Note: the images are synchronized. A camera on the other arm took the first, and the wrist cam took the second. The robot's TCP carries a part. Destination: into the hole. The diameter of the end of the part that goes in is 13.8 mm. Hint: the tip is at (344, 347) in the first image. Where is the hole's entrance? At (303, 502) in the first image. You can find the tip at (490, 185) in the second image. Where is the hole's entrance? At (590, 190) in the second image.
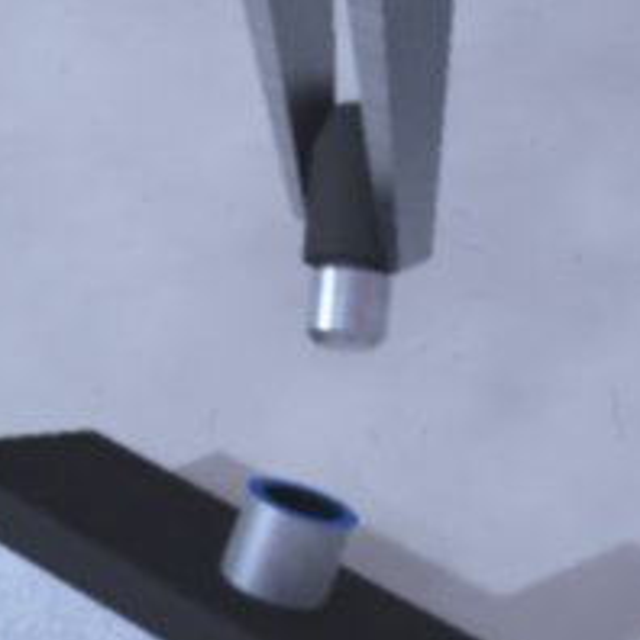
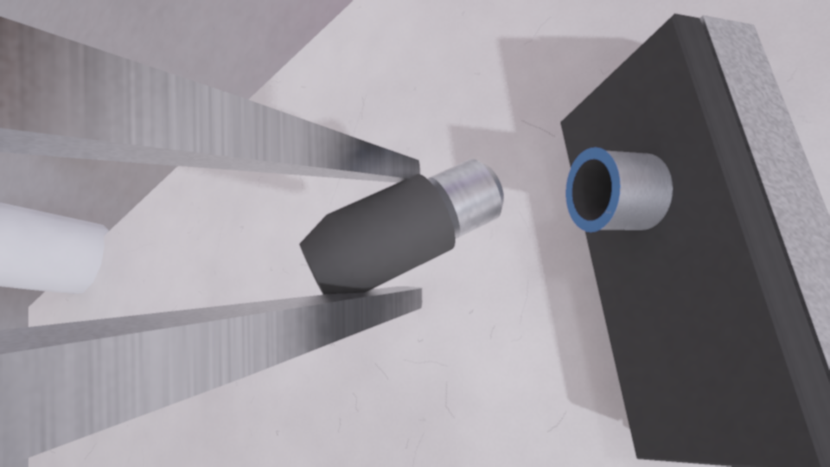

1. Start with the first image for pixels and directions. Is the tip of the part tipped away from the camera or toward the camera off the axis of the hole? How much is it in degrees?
21° toward
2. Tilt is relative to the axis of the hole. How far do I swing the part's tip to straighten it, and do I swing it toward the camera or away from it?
21°, away from the camera
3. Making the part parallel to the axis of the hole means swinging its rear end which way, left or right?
Right
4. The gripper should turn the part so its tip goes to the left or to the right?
So the tip goes to the left.
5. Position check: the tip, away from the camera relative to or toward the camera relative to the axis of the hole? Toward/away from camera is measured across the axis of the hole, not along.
Toward
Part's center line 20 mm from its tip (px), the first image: (355, 230)
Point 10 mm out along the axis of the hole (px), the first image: (323, 448)
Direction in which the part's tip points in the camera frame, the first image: [-0.08, 0.97, -0.22]
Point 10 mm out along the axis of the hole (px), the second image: (554, 188)
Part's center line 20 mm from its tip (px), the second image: (408, 224)
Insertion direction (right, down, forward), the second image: [0.95, 0.00, 0.32]
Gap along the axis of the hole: 27.8 mm
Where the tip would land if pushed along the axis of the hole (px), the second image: (599, 189)
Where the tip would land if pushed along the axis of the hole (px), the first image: (288, 500)
